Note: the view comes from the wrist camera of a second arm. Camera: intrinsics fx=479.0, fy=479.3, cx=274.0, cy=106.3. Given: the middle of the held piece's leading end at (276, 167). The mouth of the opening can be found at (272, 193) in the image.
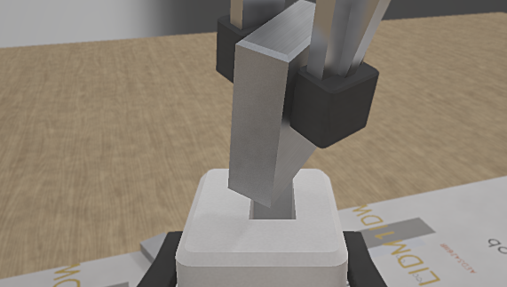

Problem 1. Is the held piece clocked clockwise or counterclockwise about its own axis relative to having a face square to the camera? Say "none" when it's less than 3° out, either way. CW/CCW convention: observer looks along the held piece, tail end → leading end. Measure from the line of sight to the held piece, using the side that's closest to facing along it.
clockwise

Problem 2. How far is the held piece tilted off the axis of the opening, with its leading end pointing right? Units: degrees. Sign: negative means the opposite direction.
-5

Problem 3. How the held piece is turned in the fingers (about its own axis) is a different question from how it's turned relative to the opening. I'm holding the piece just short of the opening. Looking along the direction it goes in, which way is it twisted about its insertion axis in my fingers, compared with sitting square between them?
Counterclockwise

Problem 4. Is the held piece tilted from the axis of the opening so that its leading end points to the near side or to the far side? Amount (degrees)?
far side, 18°

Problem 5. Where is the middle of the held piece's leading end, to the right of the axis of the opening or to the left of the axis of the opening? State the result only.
right

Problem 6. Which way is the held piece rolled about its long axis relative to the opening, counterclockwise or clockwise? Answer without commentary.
clockwise

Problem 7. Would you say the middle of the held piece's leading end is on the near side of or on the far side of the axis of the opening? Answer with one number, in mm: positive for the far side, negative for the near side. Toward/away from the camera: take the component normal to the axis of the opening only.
-10.6

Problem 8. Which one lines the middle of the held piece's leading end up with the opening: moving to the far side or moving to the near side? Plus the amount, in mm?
far side, 10.6 mm
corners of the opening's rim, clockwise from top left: (253, 172), (292, 172), (296, 219), (248, 219)
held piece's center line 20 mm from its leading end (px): (284, 107)
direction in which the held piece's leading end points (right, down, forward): [-0.09, 0.82, 0.57]
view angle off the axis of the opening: 62°
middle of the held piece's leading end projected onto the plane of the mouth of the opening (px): (276, 211)
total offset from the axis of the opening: 10.6 mm
